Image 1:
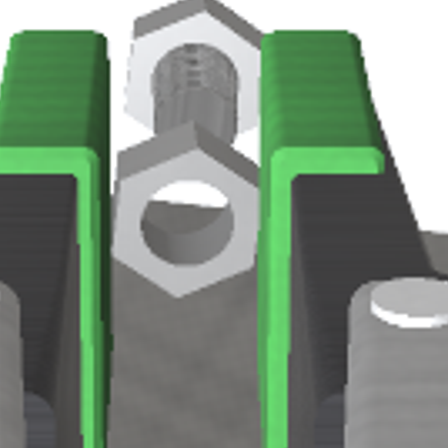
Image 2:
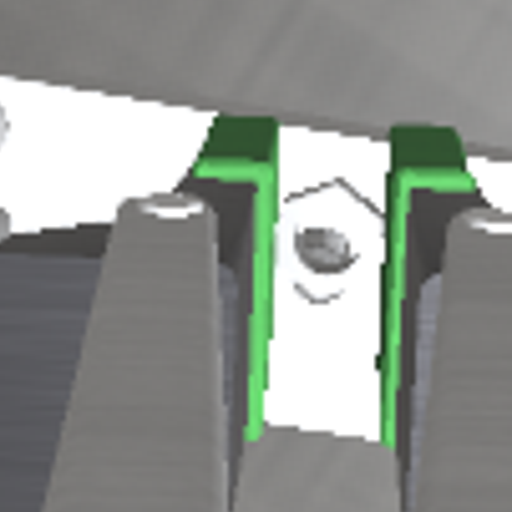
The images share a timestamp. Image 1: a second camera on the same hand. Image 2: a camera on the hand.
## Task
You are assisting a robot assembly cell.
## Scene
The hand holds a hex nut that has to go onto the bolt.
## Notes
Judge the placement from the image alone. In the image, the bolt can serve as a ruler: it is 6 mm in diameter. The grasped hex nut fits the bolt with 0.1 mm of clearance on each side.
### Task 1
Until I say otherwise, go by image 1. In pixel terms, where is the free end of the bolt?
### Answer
(195, 127)

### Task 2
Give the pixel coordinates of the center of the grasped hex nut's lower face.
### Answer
(182, 192)

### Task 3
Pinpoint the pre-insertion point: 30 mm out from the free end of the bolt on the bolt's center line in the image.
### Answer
(197, 320)

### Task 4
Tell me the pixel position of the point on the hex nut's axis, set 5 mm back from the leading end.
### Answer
(187, 223)

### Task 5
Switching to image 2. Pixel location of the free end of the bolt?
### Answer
(320, 276)

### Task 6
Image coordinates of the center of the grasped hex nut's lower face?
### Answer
(331, 231)

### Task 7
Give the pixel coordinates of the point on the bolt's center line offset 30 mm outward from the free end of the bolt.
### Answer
(314, 370)

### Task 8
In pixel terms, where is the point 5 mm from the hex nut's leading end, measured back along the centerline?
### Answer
(327, 241)

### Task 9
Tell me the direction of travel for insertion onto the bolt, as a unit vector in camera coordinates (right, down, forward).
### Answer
[-0.05, -0.19, 0.98]

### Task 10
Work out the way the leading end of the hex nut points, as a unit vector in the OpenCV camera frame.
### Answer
[0.02, -0.16, 0.99]

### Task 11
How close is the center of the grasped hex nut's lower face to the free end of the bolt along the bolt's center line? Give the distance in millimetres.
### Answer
0.5 mm

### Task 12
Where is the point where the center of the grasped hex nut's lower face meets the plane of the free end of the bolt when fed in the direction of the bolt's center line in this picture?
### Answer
(331, 229)

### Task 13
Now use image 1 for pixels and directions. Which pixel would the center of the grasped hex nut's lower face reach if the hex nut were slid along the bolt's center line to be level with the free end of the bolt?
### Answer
(182, 189)

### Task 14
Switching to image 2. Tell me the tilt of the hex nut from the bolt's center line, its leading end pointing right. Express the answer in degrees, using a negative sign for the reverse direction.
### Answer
4

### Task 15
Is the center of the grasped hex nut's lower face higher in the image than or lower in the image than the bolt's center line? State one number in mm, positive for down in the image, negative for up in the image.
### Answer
-4.6

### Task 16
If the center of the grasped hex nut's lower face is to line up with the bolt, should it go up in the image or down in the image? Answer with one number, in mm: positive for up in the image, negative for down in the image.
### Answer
-4.6

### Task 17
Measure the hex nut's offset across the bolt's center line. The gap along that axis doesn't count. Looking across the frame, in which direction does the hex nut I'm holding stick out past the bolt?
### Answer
To the right.

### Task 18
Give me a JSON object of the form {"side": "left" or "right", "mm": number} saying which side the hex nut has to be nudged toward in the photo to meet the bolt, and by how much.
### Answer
{"side": "left", "mm": 1.2}

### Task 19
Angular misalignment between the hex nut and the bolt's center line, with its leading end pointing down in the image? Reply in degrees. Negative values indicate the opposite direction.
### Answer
2
